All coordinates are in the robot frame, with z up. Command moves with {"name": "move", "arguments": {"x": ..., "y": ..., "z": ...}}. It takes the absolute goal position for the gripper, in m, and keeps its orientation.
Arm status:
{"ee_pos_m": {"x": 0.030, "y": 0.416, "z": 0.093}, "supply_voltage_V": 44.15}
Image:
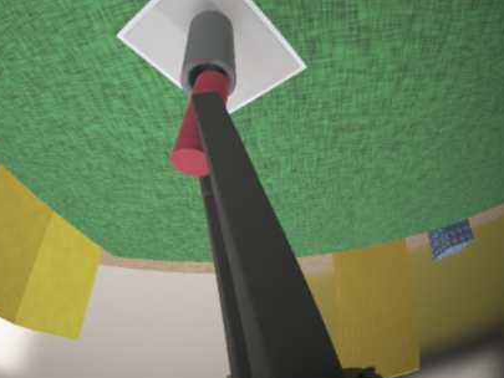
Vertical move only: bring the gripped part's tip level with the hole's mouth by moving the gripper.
{"name": "move", "arguments": {"x": 0.030, "y": 0.416, "z": 0.087}}
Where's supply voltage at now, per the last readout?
44.15 V
